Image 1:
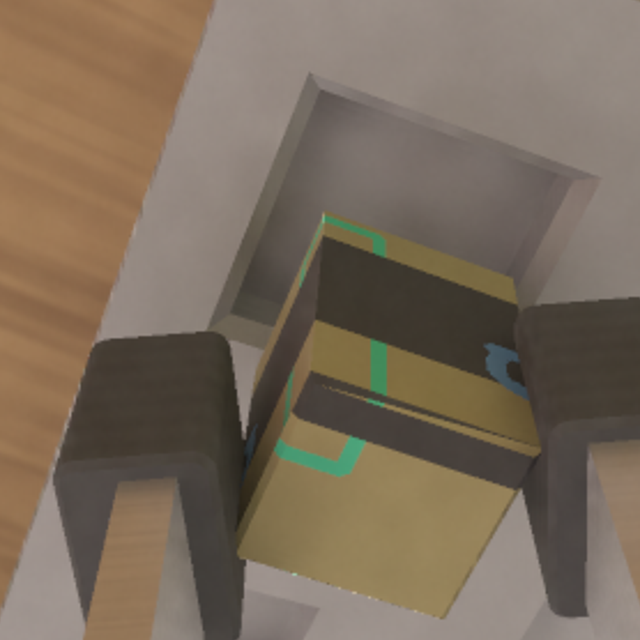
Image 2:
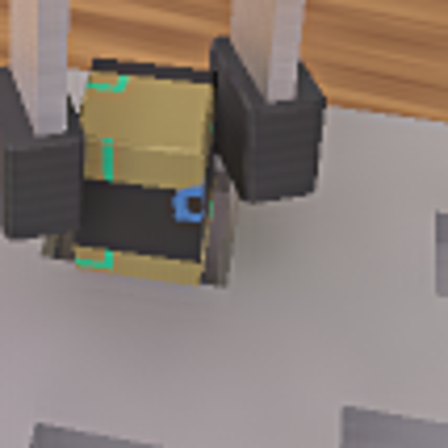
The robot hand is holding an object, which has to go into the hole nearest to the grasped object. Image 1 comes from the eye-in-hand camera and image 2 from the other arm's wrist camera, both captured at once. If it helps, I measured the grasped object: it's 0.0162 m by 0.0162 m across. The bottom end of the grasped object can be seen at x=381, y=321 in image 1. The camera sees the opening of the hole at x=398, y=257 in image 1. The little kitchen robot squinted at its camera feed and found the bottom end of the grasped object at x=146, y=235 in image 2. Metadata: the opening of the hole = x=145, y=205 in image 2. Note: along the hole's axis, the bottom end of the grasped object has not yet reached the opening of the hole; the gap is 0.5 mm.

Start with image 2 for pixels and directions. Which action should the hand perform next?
Tilt the object's back end 2° right, pivoting on its leading end. Shift the object 6.0 mm away from the camera. Then guide it straight in.
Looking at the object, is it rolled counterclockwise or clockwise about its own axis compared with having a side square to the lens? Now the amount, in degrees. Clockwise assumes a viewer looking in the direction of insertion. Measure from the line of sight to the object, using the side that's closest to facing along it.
clockwise, 9°
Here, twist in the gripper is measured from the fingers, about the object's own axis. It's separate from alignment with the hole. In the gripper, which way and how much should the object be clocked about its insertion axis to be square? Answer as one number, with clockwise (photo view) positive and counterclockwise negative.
-26°
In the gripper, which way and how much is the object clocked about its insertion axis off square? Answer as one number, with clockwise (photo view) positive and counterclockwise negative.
26°
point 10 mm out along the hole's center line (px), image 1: x=405, y=324
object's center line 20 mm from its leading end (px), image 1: x=381, y=476
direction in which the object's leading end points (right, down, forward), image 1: [0.00, -0.47, 0.88]
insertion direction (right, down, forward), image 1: [-0.04, -0.48, 0.88]
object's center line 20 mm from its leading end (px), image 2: x=145, y=121
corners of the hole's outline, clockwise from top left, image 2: x=81, y=141, x=233, y=164, x=216, y=277, x=52, y=250
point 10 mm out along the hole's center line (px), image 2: x=148, y=151
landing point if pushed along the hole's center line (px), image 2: x=145, y=238
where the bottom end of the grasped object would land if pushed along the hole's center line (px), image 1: x=381, y=318
